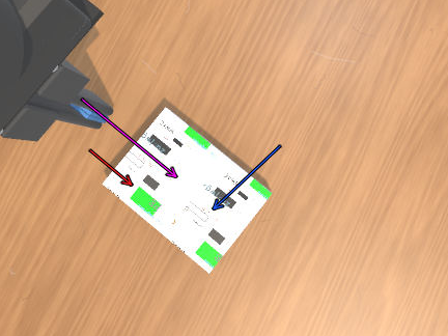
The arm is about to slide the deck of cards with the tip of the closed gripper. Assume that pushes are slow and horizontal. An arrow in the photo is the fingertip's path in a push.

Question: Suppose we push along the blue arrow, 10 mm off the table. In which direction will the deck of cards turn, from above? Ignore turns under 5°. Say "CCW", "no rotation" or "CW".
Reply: CW
